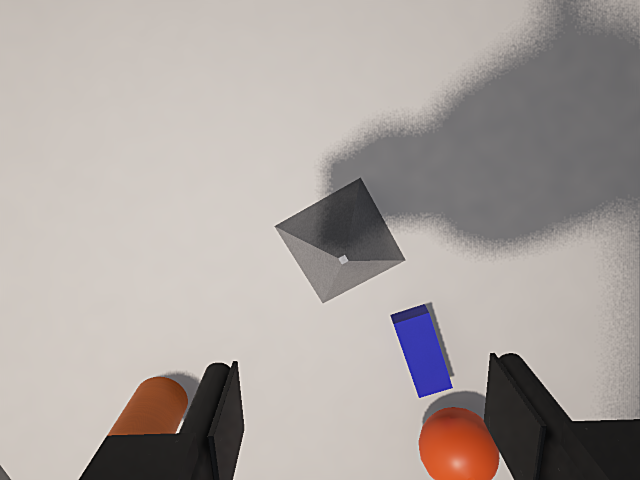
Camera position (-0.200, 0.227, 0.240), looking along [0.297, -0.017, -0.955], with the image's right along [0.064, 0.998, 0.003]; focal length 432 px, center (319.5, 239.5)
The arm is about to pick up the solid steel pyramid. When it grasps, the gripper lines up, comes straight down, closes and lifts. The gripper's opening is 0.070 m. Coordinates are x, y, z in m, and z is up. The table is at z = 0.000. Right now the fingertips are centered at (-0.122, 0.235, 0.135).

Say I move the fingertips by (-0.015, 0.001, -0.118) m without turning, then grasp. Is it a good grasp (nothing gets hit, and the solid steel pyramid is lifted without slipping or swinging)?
No.

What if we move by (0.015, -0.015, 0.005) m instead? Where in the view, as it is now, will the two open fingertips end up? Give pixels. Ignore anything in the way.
(191, 454) and (436, 446)

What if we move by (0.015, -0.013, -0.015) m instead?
(215, 408) and (428, 401)

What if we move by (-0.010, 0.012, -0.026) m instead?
(287, 317) and (495, 310)
